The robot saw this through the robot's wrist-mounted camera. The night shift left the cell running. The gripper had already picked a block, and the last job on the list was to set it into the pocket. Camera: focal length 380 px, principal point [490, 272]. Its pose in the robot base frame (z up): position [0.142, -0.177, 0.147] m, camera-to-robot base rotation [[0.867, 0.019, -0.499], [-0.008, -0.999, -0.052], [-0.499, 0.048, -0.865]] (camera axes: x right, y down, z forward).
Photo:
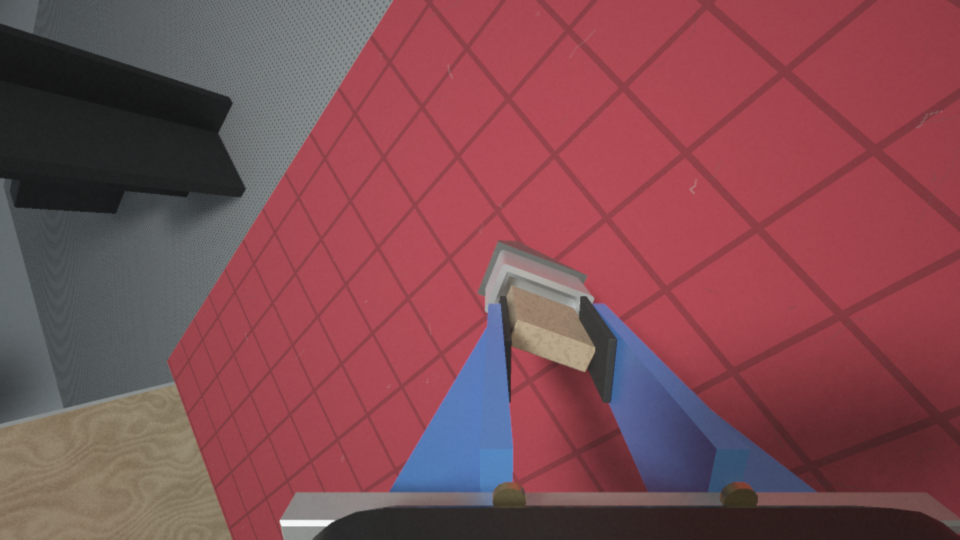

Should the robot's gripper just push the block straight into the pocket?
Yes. It's lined up and straight, so guide it straight in.
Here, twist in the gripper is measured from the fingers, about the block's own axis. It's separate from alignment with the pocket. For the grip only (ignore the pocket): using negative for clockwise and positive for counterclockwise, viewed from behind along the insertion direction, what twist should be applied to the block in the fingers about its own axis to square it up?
21°
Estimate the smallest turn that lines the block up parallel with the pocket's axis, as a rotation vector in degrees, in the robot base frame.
[0, 0, 0]
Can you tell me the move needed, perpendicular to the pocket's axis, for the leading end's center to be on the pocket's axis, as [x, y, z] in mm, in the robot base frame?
[0.4, 0.8, 0.0]
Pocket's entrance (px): [539, 304]
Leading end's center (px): [538, 306]
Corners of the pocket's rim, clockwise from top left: [509, 277], [580, 303], [567, 330], [498, 305]
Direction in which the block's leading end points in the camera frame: [0.00, -0.28, 0.96]
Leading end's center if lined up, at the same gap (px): [539, 304]
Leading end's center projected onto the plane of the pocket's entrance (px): [538, 306]
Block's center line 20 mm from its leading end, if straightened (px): [545, 326]
